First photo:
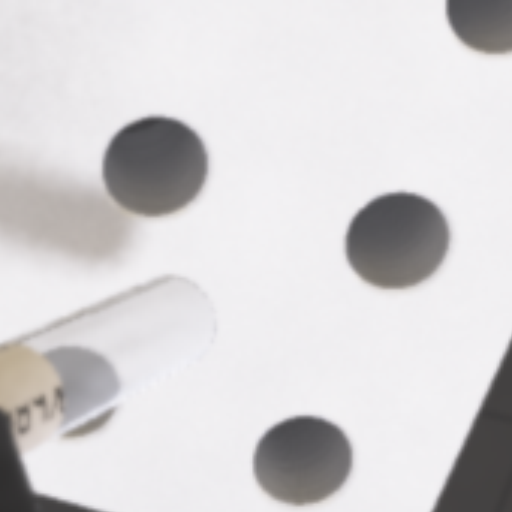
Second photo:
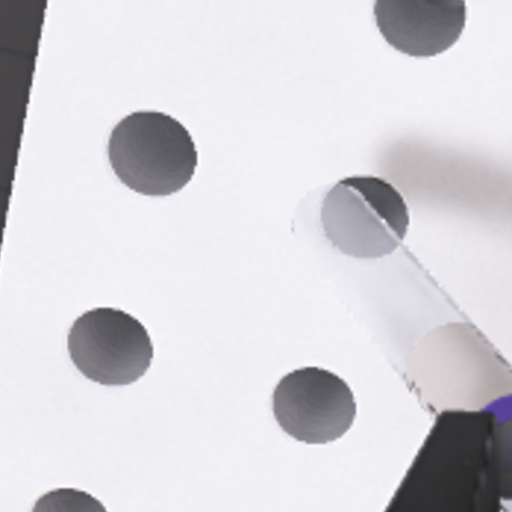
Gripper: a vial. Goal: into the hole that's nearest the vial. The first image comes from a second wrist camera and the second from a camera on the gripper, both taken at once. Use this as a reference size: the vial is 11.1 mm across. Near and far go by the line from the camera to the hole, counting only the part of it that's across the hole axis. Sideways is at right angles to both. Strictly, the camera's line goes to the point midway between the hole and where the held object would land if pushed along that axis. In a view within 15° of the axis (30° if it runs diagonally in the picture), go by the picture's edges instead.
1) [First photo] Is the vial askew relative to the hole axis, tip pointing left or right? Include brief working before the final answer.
Tip at [175, 319]
30 mm back along its center line: [63, 372]
If it were straight, that would be at [207, 431]
The difference has a component of 120.9 px left
At about 9.61 px/mm, that's 120.9 / 9.61 = 12.6 mm
Its tail end leans asin(12.6 / 30) = 25° that way, so its tip points right
Final answer: Right
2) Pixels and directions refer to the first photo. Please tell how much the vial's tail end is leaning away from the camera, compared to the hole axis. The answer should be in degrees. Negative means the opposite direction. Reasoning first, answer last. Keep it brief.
Tip at [175, 319]
30 mm back along its center line: [63, 372]
If it were straight, that would be at [207, 431]
The difference has a component of 77.9 px toward the camera
At about 8.68 px/mm, that's 77.9 / 8.68 = 9.0 mm
Its tail end leans asin(9.0 / 30) = 17° that way, so its tip points away from the camera
Final answer: -17
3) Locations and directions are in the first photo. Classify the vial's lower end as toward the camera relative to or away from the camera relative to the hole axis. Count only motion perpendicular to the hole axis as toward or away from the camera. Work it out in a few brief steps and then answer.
The first photo: tip at [175, 319], hole at [155, 168]
The second photo: tip at [327, 217], hole at [364, 219]
Let g be the gap along the axis, d the offset away from the first photo's camera, and s the offset to the right in the first photo
s ≈ -3.0 mm
In the first photo it looks 17.6 mm out along the axis: 0.33 g + 0.94 d + 0.02 s = 17.6
In the second photo it looks 2.0 mm out along the axis: 0.36 g - 0.64 d + 0.68 s = 2.0
Solving: g = 27.5 mm, d = 9.1 mm
Final answer: Away
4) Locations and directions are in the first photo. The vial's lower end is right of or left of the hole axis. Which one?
Left
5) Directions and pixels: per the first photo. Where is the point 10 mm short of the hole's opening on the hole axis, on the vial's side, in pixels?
[163, 193]
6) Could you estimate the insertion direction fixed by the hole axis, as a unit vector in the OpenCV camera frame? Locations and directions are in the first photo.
[0.01, -0.36, 0.93]
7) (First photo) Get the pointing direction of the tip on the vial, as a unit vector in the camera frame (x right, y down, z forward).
[0.50, -0.16, 0.85]
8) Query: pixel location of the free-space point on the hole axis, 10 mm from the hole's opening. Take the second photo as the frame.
[353, 240]
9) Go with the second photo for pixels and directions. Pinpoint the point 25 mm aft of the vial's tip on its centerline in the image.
[396, 300]
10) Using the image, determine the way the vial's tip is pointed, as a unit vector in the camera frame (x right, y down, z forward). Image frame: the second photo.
[-0.48, -0.46, 0.75]
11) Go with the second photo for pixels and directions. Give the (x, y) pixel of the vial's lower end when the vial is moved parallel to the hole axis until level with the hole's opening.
[360, 159]
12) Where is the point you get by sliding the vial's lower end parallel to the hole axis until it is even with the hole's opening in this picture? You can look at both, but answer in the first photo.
[152, 237]
